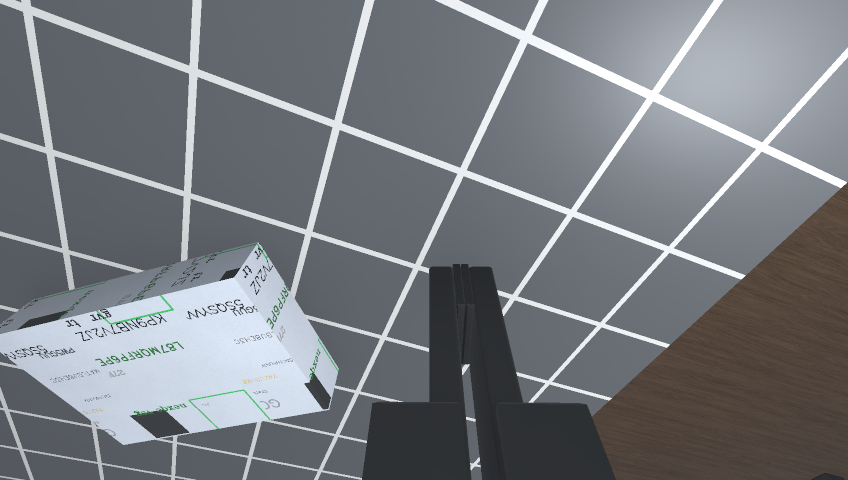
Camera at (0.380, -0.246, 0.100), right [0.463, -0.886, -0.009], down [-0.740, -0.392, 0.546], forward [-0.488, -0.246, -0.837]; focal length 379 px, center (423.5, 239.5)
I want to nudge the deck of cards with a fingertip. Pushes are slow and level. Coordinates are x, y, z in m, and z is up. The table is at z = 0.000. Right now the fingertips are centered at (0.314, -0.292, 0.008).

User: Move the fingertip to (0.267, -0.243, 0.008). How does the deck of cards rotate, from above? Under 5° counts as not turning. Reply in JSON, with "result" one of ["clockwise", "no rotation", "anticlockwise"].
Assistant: {"result": "no rotation"}

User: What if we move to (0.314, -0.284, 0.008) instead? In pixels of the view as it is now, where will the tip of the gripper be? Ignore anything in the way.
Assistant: (435, 283)

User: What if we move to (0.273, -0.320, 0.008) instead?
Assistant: (467, 388)
